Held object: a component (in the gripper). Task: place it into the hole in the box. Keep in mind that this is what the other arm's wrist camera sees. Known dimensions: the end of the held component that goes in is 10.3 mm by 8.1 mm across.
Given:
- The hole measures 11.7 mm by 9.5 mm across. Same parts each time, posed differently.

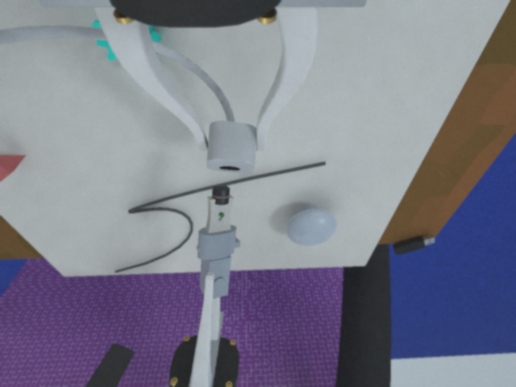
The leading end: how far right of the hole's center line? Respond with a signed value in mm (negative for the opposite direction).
-4.1
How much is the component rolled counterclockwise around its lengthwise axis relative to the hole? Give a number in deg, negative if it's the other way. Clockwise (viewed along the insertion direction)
-22.5
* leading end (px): (221, 187)
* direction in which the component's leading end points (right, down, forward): [0.12, -0.94, -0.33]

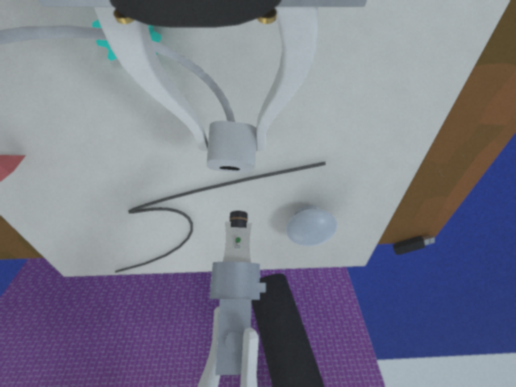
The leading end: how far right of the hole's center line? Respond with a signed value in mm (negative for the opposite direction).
6.8
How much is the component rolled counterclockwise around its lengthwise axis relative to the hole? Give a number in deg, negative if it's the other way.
2.0
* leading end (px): (238, 213)
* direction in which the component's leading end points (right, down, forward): [0.01, -0.92, 0.38]

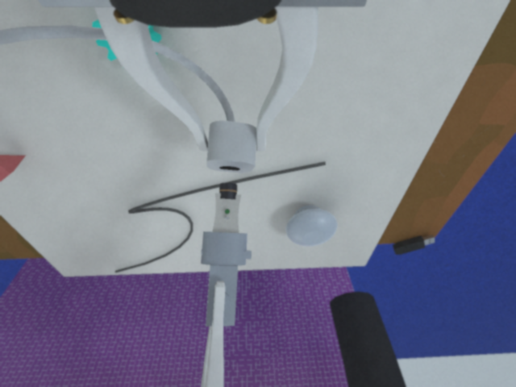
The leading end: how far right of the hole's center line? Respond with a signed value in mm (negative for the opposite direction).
0.0
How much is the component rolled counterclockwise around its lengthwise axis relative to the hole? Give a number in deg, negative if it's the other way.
0.0
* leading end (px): (228, 184)
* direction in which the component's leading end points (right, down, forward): [0.05, -0.99, 0.13]

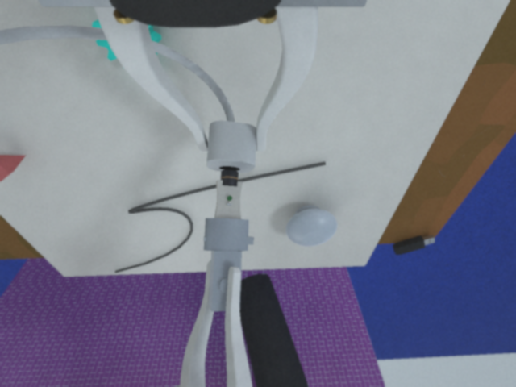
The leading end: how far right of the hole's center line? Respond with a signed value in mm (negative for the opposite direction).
0.1
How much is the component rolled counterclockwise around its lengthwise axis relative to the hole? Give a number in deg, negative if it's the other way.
-6.4
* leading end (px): (229, 171)
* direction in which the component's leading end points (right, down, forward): [0.03, -0.99, 0.15]

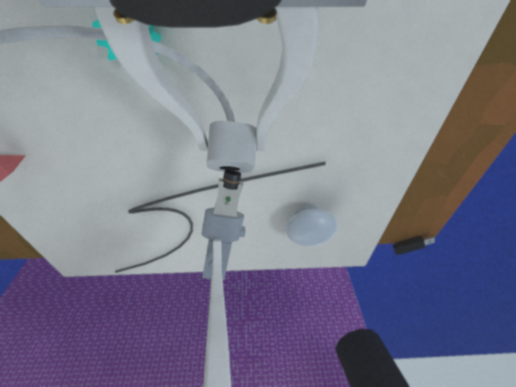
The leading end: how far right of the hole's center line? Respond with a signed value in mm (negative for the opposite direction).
2.0
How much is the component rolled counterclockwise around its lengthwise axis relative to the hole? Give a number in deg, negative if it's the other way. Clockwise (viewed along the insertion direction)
-0.2
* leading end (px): (232, 172)
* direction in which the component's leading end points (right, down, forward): [0.22, -0.89, -0.39]

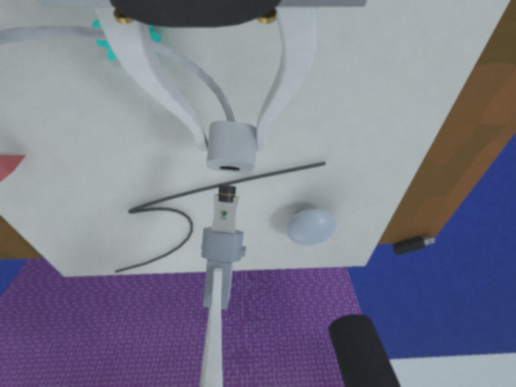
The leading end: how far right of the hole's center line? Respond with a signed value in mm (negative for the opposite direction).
-0.5
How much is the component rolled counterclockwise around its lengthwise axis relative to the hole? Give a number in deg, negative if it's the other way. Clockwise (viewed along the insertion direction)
10.4
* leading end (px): (227, 186)
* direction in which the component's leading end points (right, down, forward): [0.11, -0.98, -0.16]

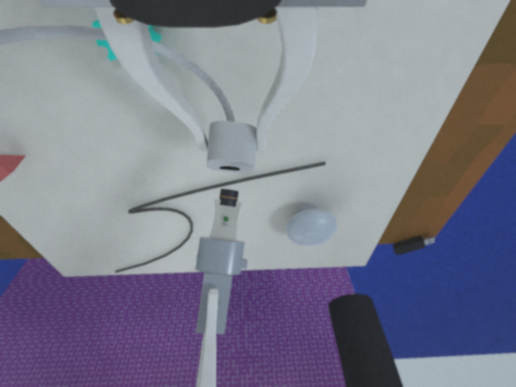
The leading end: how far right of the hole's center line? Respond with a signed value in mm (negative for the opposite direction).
0.8
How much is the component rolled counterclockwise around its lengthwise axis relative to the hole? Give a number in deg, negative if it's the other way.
0.0
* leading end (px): (229, 190)
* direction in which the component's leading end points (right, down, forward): [0.13, -0.99, 0.06]

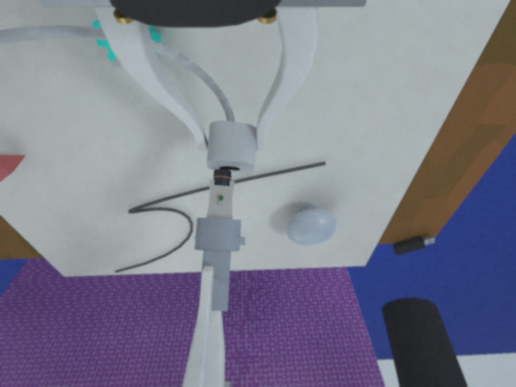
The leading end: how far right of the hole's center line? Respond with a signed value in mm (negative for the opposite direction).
-3.9
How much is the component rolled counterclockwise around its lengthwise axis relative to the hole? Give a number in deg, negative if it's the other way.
1.7
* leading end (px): (222, 171)
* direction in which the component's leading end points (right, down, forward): [0.05, -0.99, 0.13]
